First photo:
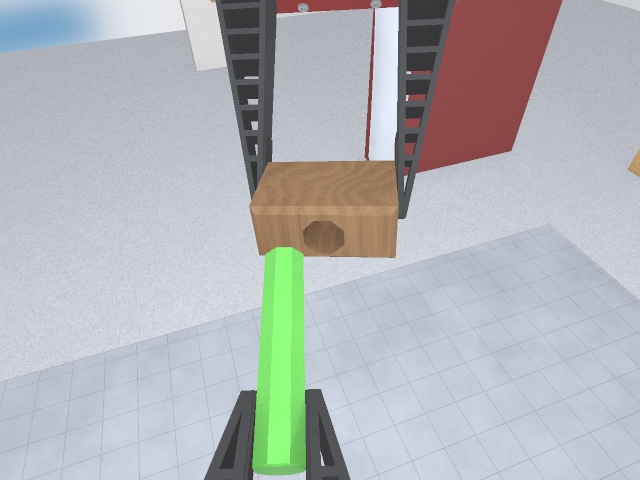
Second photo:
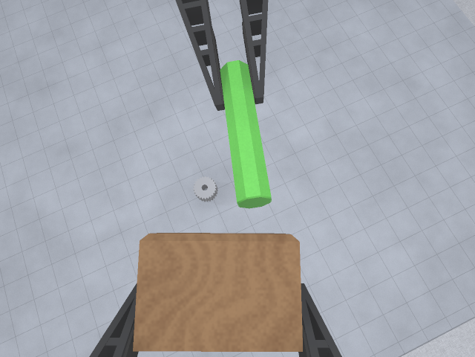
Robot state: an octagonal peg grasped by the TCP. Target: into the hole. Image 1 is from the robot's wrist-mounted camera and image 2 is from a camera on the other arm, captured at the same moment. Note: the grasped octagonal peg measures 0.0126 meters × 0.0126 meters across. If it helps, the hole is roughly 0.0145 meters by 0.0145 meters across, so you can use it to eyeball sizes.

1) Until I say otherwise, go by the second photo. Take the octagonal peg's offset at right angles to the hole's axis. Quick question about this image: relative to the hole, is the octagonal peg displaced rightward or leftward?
It's displaced rightward.

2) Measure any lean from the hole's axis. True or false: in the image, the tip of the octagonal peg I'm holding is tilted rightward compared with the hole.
True

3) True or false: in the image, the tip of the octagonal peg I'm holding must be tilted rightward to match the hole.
False

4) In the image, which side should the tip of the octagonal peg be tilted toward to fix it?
Left

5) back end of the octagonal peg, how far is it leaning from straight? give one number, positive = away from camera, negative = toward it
+13°

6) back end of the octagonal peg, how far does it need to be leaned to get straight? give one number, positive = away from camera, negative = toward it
-13°

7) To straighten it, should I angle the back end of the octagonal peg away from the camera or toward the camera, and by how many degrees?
Toward the camera, 13 degrees
